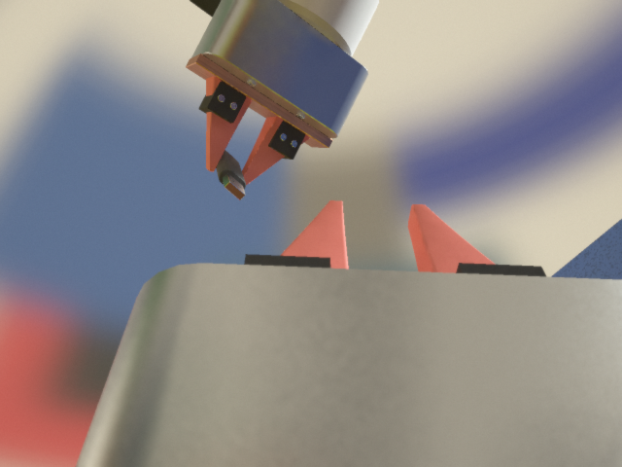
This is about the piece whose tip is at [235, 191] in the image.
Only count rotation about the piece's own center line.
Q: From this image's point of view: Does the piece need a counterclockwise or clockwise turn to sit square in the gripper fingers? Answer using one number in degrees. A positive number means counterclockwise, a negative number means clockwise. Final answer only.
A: 11.7
